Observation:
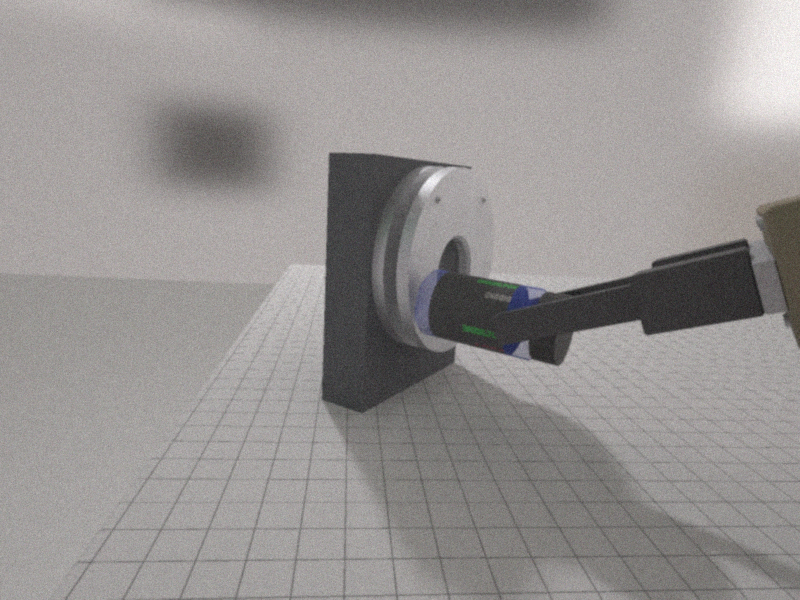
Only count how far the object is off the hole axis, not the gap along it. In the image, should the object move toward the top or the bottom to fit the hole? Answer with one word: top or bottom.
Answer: top
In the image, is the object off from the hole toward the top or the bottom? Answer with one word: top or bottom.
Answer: bottom
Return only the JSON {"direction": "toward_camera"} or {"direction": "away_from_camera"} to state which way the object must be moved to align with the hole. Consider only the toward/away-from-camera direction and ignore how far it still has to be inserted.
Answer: {"direction": "away_from_camera"}
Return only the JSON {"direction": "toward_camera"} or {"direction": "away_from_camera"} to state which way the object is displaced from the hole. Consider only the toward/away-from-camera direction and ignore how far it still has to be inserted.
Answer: {"direction": "toward_camera"}
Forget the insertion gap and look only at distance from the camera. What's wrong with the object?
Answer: Too close to the camera.
